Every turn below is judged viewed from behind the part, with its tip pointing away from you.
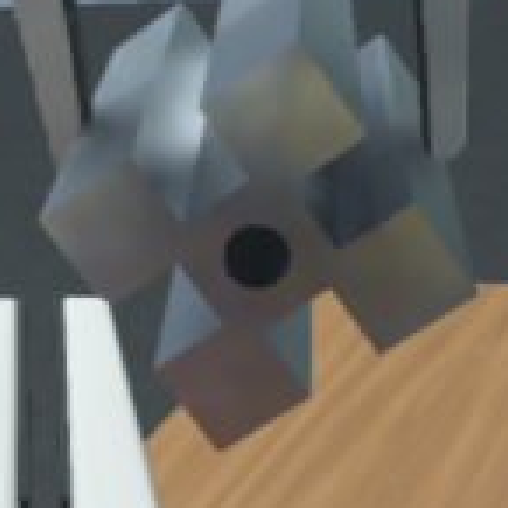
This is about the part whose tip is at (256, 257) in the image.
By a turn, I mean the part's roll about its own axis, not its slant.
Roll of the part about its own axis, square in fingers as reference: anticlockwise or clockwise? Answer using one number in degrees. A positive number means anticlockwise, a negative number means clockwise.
-29

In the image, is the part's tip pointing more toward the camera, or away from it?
toward
